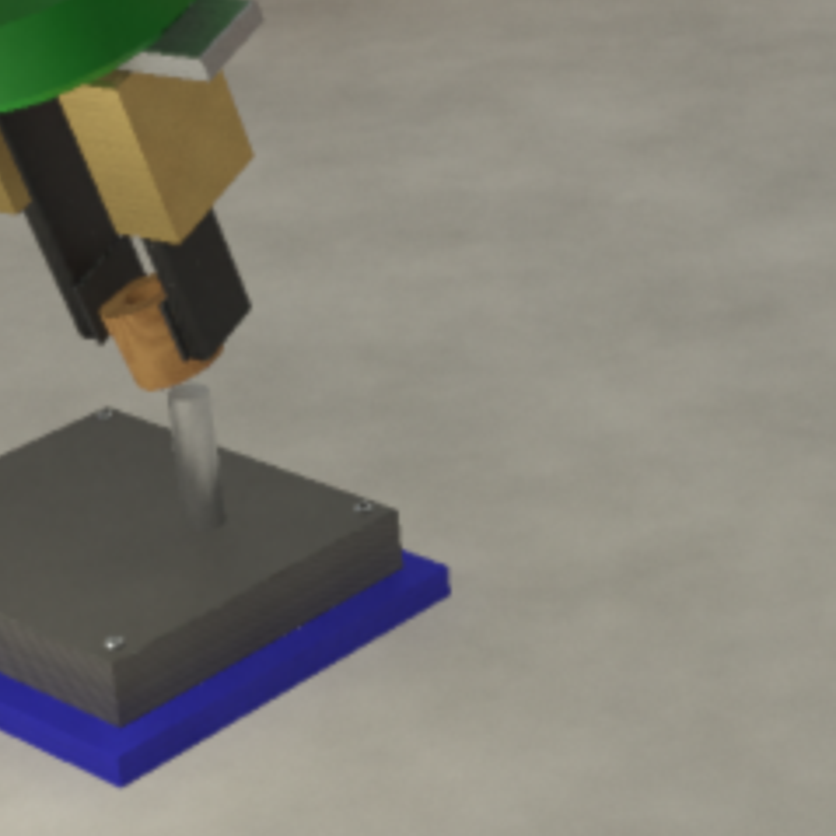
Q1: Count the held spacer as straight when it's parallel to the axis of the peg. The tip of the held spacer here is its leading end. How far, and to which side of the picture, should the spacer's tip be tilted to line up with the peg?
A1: 18° to the left

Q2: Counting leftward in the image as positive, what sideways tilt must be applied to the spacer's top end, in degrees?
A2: -18°

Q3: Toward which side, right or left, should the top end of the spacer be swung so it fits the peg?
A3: right
